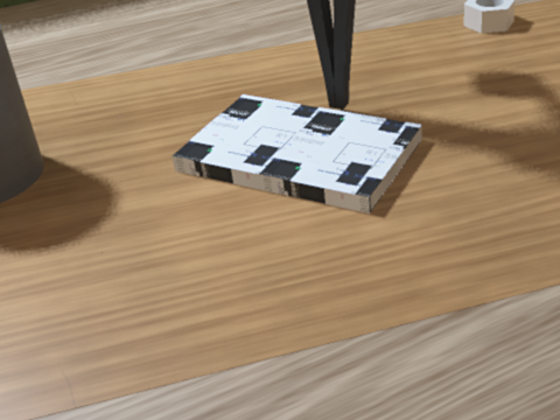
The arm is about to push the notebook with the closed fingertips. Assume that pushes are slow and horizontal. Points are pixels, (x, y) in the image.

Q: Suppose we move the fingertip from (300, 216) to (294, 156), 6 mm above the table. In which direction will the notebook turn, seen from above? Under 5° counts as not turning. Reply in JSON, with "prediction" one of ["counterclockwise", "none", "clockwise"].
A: {"prediction": "none"}
